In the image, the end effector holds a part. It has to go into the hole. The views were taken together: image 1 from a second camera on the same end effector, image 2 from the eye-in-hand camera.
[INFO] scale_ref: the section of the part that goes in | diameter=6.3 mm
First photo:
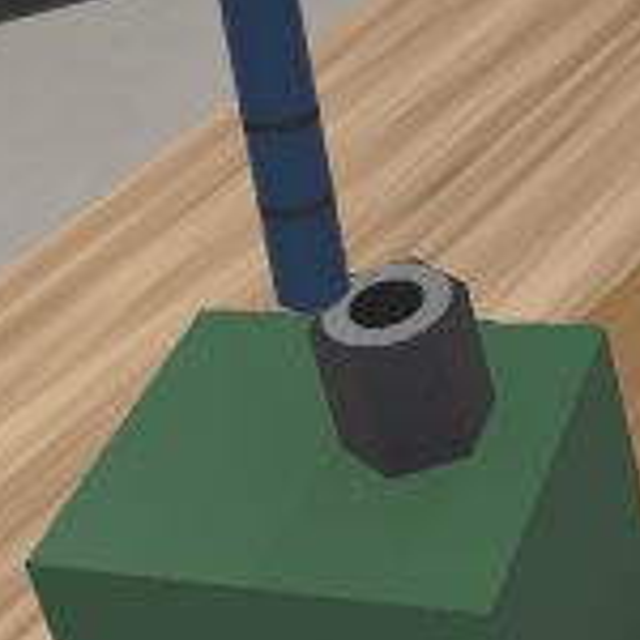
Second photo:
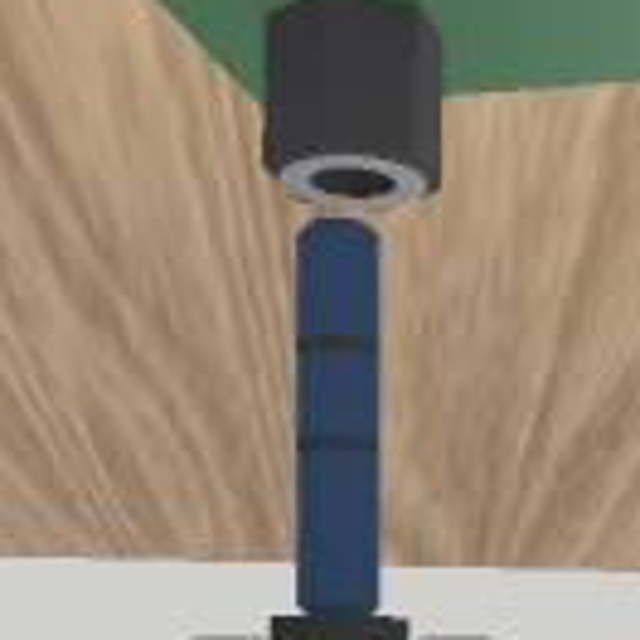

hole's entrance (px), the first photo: [386, 303]
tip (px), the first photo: [315, 301]
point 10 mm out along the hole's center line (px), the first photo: [359, 206]
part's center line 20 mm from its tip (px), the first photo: [273, 77]
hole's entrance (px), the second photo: [353, 182]
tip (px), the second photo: [337, 223]
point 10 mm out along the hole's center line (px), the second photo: [351, 303]
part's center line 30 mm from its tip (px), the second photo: [338, 618]
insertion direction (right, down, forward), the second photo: [0.00, -0.99, 0.10]
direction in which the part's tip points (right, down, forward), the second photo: [0.00, -1.00, -0.02]
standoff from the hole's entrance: 6.3 mm
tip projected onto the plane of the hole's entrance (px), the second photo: [339, 143]
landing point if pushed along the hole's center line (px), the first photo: [333, 363]

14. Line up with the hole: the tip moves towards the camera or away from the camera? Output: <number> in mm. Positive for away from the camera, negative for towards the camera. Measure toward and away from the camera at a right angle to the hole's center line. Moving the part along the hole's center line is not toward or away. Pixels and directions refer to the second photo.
8.3

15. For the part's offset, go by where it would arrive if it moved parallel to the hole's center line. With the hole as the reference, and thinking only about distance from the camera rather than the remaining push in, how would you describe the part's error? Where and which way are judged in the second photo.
Closer to the camera than the target

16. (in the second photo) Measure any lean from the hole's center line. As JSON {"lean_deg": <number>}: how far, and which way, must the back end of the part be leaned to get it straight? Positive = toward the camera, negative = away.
{"lean_deg": 7.1}

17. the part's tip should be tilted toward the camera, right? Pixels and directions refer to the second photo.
no

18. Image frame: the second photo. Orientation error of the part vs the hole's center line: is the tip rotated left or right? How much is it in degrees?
left, 1.0 deg

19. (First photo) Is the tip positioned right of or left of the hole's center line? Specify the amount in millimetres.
left, 5.7 mm

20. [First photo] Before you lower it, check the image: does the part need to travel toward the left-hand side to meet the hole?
No
